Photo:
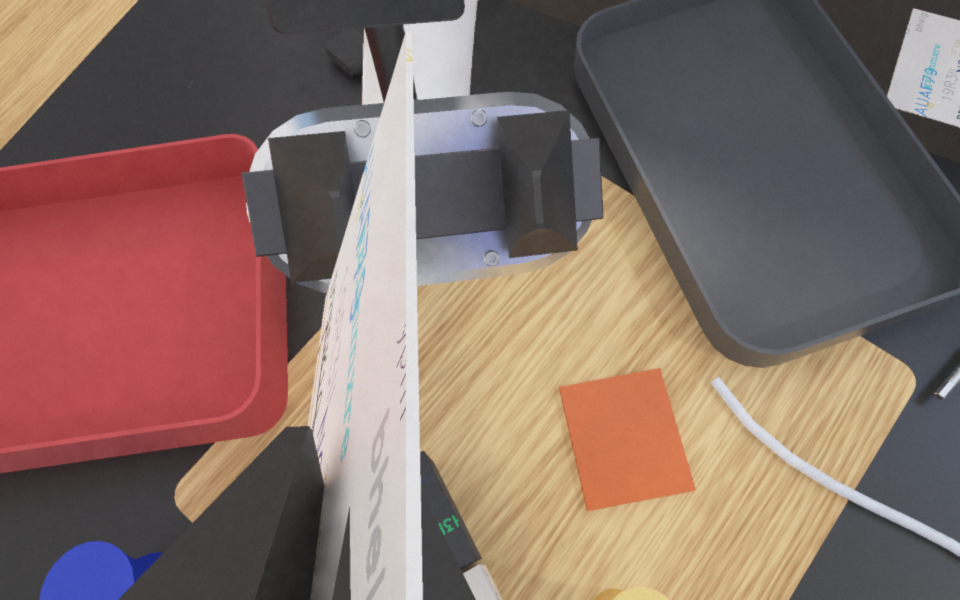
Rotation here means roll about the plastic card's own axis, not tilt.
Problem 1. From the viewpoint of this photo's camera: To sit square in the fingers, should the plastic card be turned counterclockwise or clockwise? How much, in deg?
counterclockwise, 21 degrees
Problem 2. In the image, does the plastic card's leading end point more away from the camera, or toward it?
away
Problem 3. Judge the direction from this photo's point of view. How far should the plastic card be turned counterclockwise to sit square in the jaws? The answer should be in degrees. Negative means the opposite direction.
21
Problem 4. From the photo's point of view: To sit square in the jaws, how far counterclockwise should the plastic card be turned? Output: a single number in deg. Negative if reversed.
21
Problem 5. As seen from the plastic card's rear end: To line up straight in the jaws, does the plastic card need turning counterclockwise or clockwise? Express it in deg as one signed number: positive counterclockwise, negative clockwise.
21
